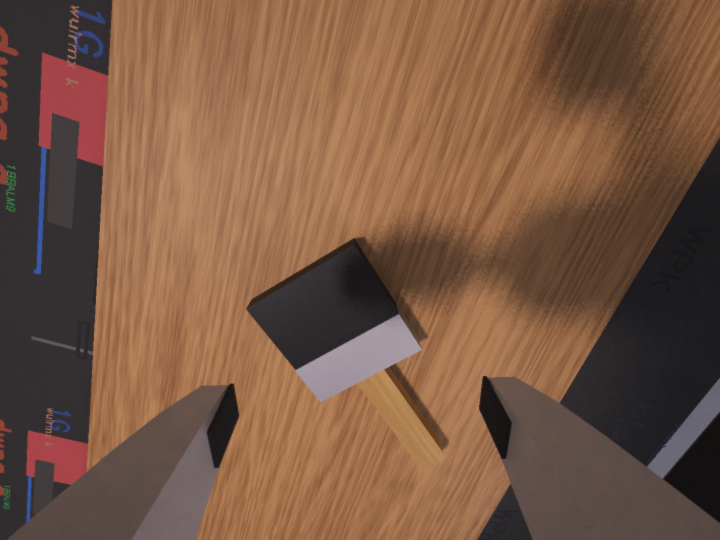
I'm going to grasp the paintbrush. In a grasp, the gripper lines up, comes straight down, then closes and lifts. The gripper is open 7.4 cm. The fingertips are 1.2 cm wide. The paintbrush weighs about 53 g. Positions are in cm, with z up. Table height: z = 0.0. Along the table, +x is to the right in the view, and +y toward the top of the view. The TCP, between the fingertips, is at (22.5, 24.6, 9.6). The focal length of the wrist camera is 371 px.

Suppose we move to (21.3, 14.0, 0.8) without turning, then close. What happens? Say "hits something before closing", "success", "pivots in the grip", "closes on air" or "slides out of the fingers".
hits something before closing

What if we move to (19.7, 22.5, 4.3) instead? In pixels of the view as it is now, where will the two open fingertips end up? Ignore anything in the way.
(213, 358) and (375, 354)

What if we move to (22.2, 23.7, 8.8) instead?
(237, 405) and (458, 399)

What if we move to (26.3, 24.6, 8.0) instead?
(359, 365) and (572, 359)

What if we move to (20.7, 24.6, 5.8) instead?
(219, 334) and (404, 329)
